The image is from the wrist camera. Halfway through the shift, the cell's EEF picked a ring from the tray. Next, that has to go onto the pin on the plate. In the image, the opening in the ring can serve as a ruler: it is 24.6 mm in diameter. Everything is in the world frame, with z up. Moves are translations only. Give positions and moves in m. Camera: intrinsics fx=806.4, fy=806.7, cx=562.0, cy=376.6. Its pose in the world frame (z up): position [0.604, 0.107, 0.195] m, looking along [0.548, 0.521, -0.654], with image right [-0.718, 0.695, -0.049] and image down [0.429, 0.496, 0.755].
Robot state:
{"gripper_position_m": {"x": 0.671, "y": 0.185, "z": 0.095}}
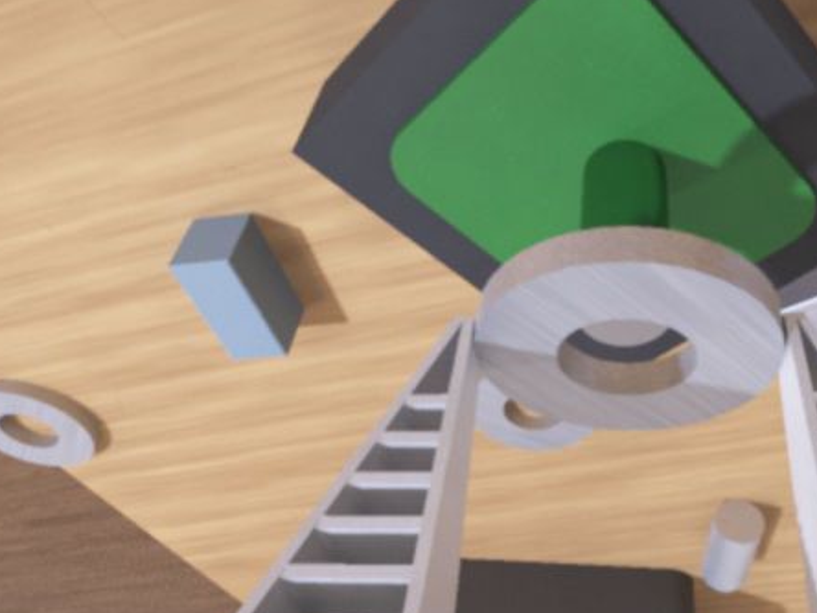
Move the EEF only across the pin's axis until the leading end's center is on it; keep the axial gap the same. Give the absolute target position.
{"x": 0.682, "y": 0.197, "z": 0.095}

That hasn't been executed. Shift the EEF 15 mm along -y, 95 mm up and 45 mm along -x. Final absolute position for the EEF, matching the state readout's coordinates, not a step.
{"x": 0.626, "y": 0.170, "z": 0.190}
